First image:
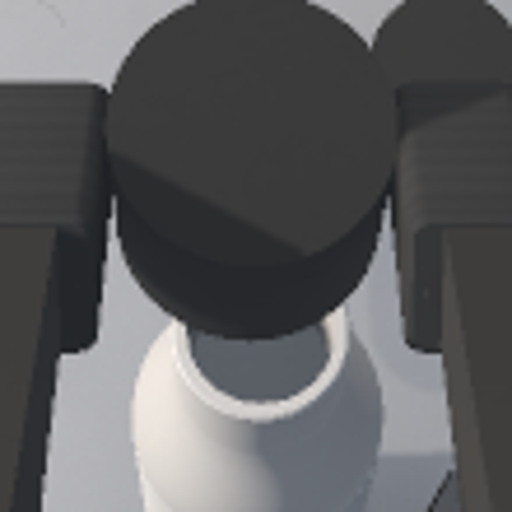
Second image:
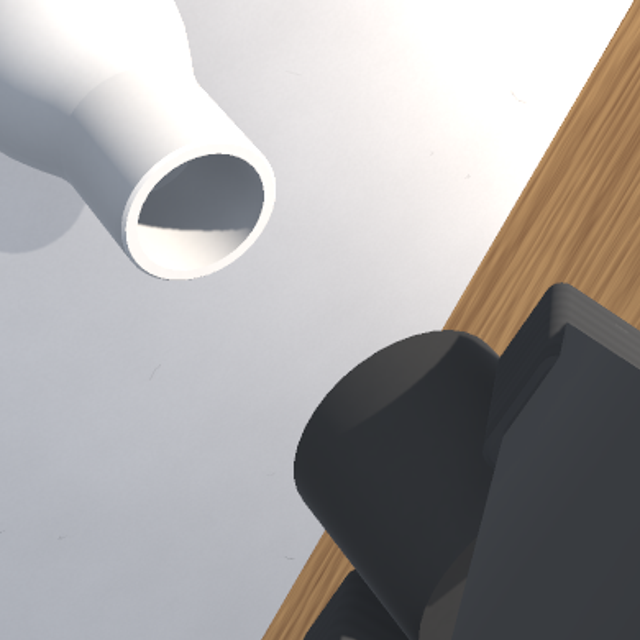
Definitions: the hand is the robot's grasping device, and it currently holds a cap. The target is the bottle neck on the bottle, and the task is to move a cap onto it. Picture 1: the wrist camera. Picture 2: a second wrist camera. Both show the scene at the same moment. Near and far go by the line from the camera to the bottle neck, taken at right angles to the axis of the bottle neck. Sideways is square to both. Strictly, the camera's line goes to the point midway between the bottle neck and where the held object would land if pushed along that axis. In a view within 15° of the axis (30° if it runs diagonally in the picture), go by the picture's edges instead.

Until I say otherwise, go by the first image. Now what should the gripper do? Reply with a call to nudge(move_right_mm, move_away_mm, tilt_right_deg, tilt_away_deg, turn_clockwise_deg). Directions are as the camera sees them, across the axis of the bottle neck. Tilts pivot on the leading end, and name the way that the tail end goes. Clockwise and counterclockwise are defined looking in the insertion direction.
nudge(1.3, 0.1, 0, 0, 0)
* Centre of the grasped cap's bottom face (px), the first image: x=248, y=213
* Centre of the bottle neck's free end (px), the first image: x=260, y=331
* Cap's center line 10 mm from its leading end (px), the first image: x=250, y=171
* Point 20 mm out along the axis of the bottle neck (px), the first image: x=263, y=268
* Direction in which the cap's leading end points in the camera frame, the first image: [-0.01, 0.35, 0.94]
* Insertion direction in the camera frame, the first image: [-0.01, 0.34, 0.94]
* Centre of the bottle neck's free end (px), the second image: x=202, y=213
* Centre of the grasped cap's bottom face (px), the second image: x=398, y=424
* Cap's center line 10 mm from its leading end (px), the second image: x=462, y=500
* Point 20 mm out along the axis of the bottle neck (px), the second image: x=303, y=333
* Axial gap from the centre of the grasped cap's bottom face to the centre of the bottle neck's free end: 35.2 mm
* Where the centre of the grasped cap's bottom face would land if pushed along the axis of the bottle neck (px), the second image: x=208, y=202
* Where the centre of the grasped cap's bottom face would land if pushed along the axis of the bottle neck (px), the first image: x=246, y=332
